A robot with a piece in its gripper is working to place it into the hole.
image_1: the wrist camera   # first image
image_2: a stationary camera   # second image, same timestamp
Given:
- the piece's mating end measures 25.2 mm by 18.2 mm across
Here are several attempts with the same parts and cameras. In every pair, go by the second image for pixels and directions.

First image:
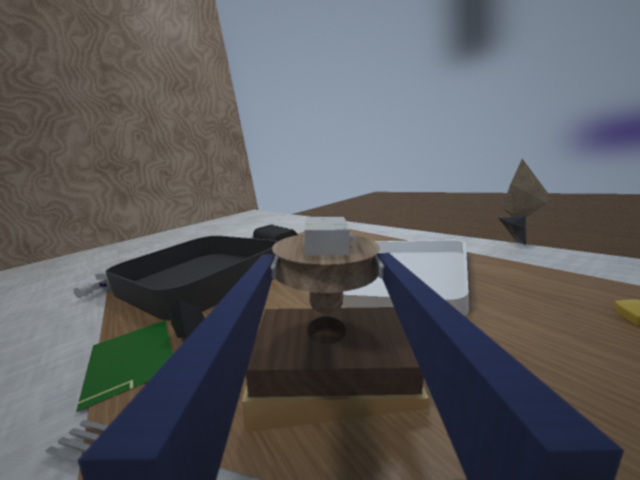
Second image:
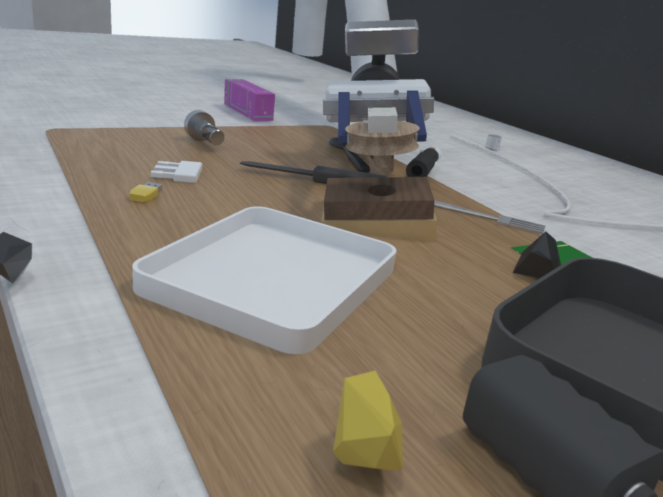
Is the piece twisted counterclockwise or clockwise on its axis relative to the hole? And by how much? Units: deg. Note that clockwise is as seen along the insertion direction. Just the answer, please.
0°
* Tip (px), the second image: (381, 169)
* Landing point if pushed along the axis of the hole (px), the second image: (381, 190)
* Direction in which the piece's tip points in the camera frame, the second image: [0.03, 0.92, 0.40]

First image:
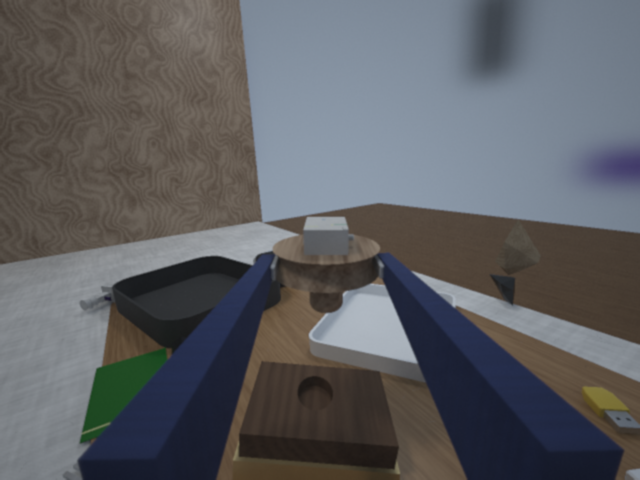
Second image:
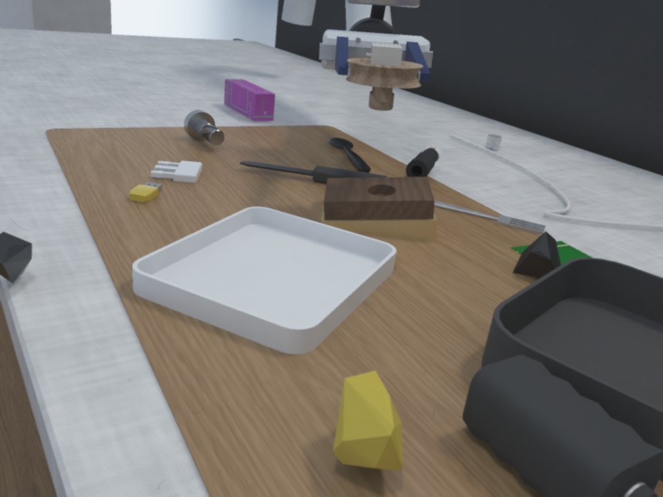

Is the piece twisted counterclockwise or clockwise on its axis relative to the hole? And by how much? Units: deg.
0°
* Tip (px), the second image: (380, 107)
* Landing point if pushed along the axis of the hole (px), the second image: (380, 188)
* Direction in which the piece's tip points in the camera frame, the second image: [-0.07, 0.92, 0.40]

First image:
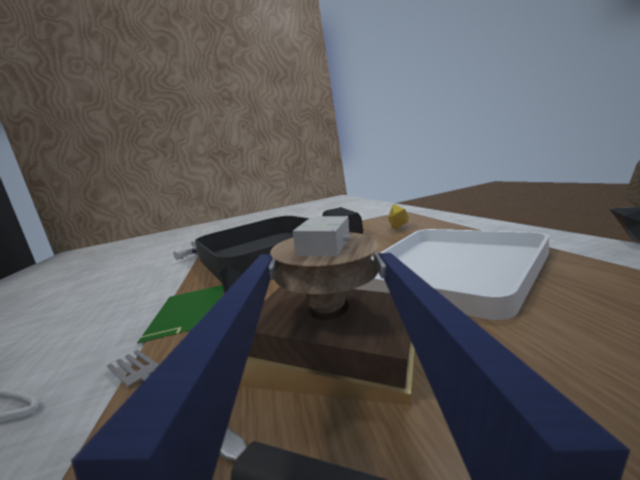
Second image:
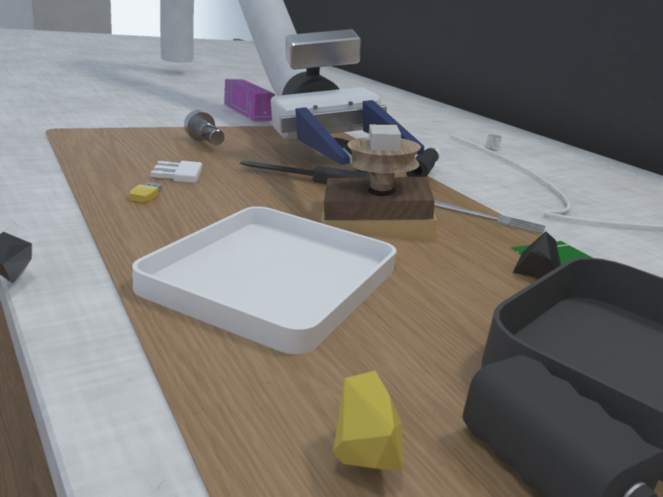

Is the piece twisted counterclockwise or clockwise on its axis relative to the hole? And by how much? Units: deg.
Counterclockwise, 3°
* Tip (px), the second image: (381, 186)
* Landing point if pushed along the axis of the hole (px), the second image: (381, 189)
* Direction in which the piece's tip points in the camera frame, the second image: [-0.02, 0.91, 0.40]
